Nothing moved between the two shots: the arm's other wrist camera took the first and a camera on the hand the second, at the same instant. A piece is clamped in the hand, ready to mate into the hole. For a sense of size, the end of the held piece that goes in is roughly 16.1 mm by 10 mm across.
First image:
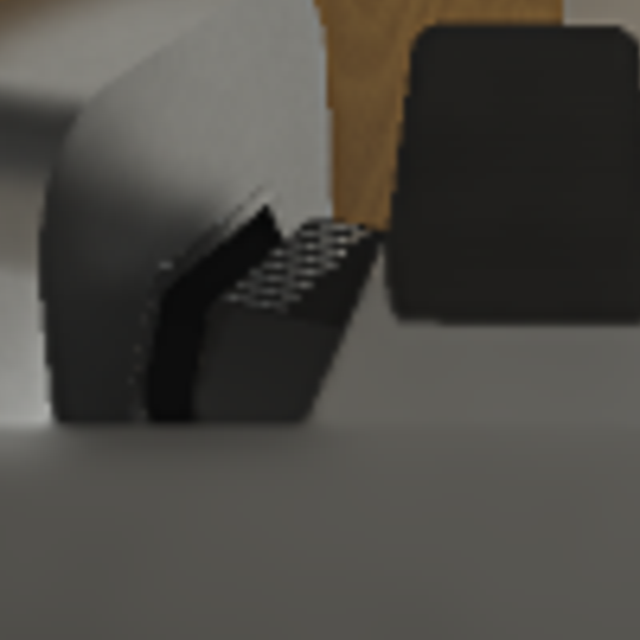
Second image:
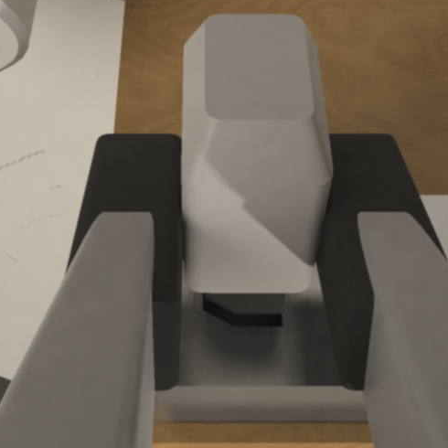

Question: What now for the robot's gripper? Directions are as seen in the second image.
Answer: It's lined up and straight, so slide it straight in.
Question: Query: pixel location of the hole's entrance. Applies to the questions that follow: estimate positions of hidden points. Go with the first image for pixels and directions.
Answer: (221, 332)
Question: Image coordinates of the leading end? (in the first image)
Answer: (264, 340)
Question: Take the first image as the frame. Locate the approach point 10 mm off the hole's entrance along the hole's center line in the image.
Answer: (389, 366)
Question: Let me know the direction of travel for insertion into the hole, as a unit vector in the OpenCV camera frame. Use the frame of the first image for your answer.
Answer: [-0.93, -0.17, 0.31]
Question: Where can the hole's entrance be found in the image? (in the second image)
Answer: (240, 273)
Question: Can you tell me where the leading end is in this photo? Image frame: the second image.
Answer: (241, 262)
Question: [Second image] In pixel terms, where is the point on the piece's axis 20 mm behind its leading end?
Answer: (248, 168)
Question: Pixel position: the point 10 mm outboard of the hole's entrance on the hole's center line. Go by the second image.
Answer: (243, 231)
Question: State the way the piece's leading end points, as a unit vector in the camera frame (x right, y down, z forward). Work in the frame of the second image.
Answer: [-0.01, 0.63, 0.77]
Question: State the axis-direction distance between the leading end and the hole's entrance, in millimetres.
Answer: 2.5
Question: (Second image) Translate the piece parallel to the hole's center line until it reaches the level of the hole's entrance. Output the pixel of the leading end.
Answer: (240, 272)
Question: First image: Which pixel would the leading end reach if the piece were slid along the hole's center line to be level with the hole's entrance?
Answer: (222, 332)
